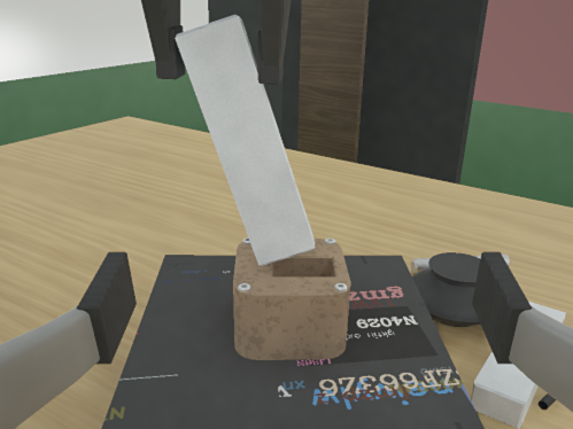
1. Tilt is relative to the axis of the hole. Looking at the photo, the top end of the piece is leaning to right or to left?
left

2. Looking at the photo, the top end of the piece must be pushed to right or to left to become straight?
right

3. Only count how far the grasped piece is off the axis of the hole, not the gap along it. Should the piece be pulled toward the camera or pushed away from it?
pulled

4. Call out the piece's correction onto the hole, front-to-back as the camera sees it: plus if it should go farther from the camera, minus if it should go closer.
-3.7 mm

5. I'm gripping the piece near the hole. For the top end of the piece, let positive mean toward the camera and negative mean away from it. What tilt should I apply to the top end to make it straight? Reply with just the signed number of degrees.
7

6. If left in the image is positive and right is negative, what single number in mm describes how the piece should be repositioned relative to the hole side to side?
-8.1 mm

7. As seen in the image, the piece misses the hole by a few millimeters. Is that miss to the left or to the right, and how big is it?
To the left, 8.1 mm

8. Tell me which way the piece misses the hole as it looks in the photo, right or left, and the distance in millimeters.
Left, 8.1 millimeters

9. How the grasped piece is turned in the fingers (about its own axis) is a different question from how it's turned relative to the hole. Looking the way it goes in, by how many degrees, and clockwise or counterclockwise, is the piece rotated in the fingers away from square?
It's rotated 7° counterclockwise away from square.

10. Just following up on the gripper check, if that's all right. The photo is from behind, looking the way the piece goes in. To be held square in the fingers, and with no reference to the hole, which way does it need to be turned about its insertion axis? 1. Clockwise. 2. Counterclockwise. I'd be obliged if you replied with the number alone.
1

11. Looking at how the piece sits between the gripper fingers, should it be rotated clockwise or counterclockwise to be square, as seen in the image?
Clockwise
